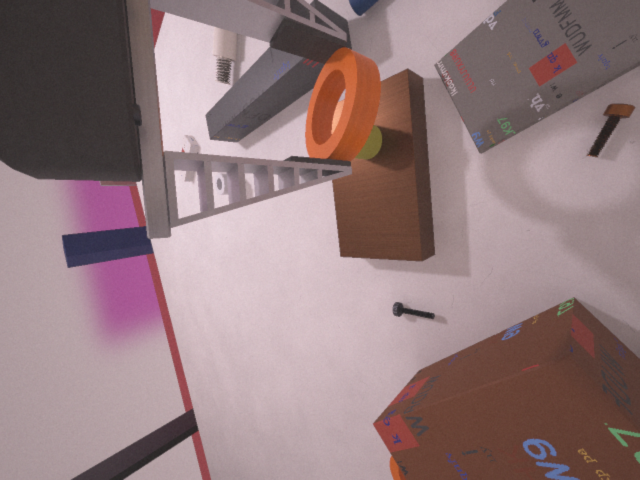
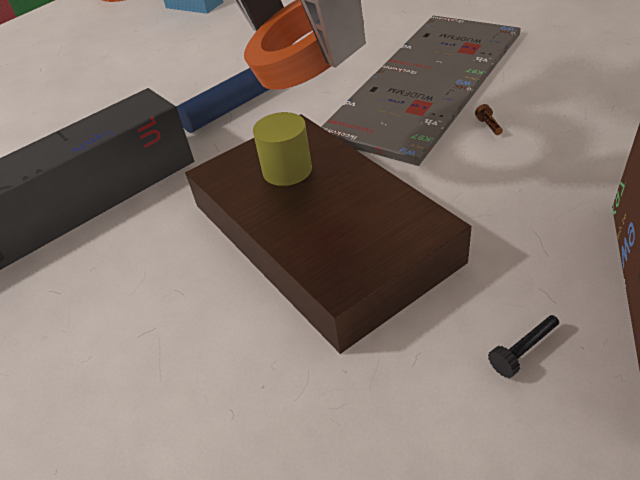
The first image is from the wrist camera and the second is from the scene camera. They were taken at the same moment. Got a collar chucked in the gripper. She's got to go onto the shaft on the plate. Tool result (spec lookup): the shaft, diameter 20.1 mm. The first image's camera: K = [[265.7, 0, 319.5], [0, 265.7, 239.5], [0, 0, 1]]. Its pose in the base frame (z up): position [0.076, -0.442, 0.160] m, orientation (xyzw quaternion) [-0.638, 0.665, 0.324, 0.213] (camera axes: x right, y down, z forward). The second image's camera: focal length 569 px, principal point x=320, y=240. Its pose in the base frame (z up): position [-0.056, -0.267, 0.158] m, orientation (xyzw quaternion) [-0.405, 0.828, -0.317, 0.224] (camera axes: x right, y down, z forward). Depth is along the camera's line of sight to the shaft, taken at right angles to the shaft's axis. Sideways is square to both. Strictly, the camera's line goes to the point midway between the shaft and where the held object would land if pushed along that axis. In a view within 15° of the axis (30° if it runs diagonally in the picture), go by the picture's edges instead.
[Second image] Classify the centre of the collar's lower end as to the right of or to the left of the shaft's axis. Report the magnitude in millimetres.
Right, 16.1 mm

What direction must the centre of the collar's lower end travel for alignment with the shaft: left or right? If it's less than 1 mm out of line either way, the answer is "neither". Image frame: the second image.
Left

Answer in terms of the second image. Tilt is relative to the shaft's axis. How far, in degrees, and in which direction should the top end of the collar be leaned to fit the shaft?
22.2° to the right

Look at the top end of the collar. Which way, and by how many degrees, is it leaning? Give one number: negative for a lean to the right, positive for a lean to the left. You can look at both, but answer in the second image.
+22.2°

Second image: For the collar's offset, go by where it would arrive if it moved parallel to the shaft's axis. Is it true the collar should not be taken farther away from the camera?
Yes

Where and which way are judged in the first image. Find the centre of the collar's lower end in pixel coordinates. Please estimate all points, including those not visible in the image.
x=348, y=115

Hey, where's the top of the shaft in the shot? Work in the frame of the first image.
x=346, y=138

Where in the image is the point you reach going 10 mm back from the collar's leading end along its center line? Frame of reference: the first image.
x=328, y=109

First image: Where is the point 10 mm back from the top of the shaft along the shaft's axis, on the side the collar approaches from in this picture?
x=334, y=136

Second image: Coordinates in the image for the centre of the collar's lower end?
x=310, y=49

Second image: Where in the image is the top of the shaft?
x=278, y=126

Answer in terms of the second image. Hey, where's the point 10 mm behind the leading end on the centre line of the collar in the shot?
x=296, y=26

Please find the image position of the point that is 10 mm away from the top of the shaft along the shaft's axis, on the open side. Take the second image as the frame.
x=274, y=103

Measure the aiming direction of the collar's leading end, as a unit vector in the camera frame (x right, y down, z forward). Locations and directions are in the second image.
[0.48, 0.62, 0.62]

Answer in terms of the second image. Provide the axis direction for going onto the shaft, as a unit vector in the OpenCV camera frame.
[0.11, 0.71, 0.70]

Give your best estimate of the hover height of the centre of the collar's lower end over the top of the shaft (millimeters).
22.7 mm

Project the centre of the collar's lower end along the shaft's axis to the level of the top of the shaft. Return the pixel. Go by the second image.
x=317, y=104

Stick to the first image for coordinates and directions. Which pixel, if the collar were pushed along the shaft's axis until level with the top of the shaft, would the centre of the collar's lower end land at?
x=376, y=123
